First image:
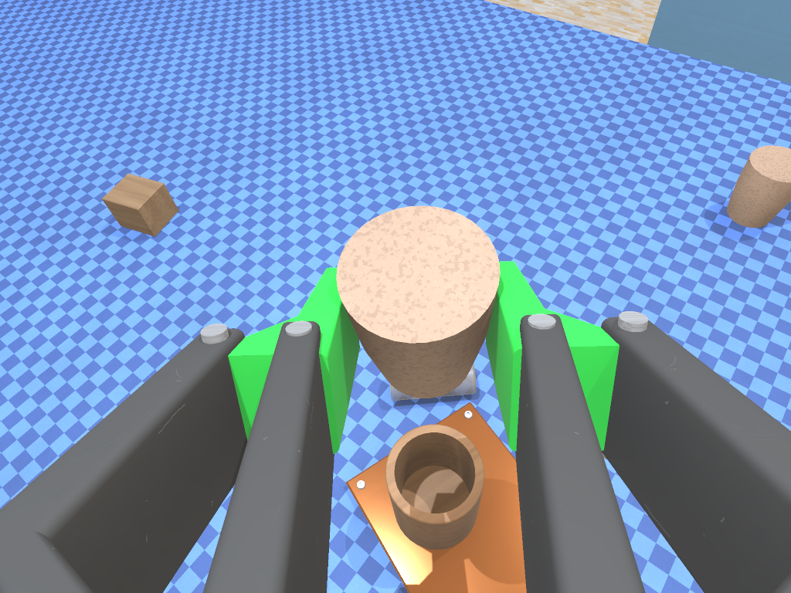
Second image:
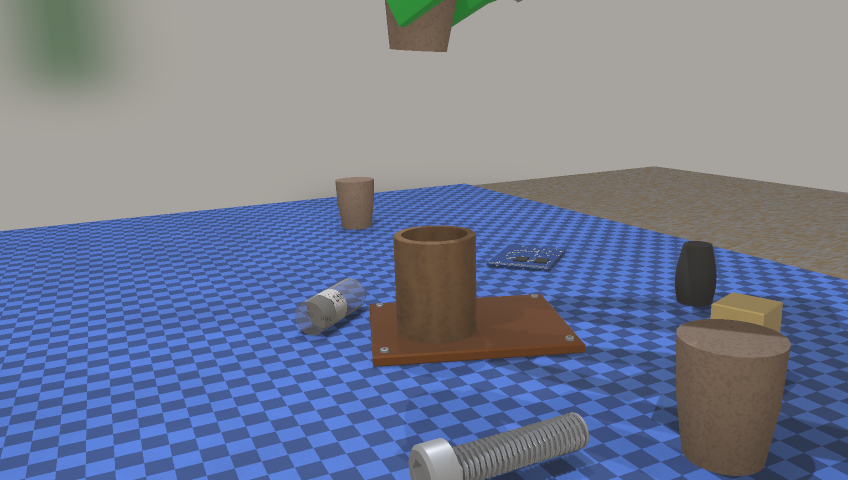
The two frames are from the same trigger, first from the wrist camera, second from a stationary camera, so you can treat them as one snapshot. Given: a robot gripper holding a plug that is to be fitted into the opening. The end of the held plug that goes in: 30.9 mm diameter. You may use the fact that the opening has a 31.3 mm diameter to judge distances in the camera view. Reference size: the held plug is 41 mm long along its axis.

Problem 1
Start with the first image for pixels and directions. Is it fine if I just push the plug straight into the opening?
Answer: No. Tilt the plug's top 6° away from the camera, pivoting on its lower end. Shift the plug 1 mm right and 5 mm toward the camera. Then push it straight in.
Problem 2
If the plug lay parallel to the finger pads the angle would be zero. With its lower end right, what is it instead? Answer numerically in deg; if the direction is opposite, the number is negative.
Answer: 1
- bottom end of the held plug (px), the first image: (425,353)
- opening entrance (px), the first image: (434,471)
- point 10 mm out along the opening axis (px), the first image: (434,462)
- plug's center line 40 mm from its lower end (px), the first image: (417,271)
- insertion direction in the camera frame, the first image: [0.07, 0.59, 0.80]
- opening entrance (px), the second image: (434,233)
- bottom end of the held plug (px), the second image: (418,50)
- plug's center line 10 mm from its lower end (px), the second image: (419,26)
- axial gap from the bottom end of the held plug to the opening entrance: 83 mm
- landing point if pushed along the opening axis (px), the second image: (423,233)
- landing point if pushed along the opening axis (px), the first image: (430,458)
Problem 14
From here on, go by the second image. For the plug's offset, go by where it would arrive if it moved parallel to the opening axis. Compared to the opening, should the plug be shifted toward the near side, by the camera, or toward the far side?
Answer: Toward the near side, 1 mm.
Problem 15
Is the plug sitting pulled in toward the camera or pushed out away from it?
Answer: Pushed out away from the camera, 1 mm.
